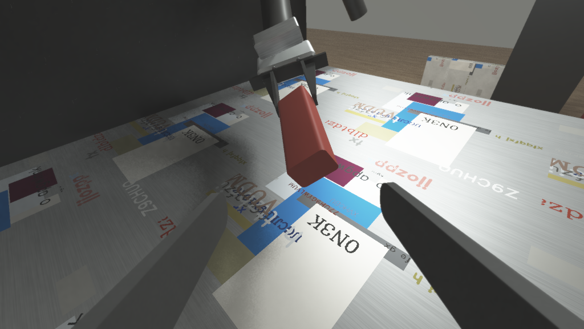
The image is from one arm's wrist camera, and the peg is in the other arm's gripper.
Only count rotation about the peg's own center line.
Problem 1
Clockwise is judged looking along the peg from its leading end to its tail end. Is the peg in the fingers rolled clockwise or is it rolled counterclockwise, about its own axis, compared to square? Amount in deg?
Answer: counterclockwise, 19°
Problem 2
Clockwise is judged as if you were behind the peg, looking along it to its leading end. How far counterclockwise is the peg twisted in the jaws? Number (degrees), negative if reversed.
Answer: -19
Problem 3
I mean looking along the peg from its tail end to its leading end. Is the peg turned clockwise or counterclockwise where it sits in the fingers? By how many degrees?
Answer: clockwise, 19°
